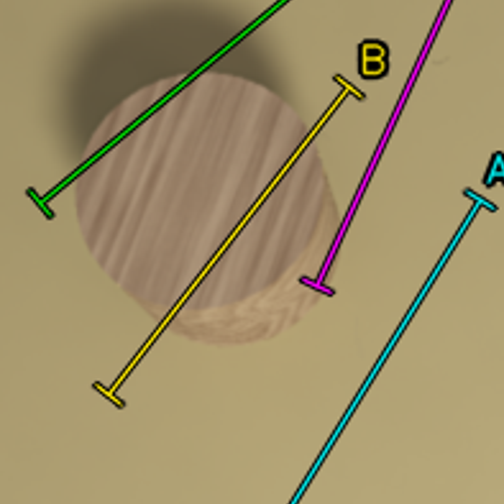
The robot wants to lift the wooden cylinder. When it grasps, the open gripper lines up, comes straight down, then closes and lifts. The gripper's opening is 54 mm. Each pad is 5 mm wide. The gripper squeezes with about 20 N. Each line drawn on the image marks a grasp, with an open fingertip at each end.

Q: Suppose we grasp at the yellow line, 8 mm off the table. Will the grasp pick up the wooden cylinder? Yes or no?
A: Yes
